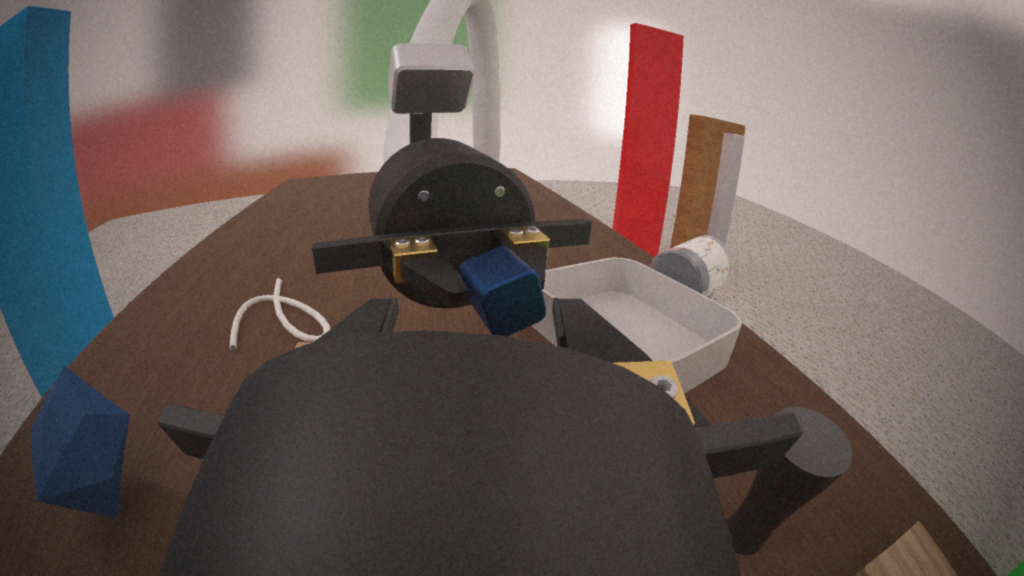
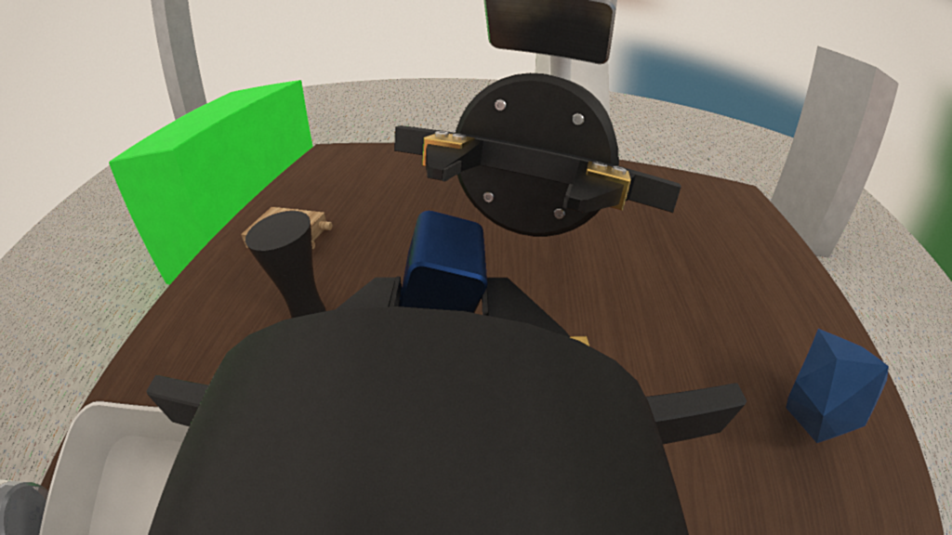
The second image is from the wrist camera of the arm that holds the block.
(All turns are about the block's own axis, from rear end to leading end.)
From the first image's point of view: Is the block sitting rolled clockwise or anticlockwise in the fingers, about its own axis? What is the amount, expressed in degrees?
Anticlockwise, 18 deg

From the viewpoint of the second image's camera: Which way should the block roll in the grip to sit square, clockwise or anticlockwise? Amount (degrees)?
Anticlockwise, 18 deg

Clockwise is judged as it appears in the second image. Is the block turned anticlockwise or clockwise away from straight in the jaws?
Clockwise

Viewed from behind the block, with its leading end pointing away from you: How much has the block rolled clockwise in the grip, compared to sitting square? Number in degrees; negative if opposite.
18

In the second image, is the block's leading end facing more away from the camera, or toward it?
Away
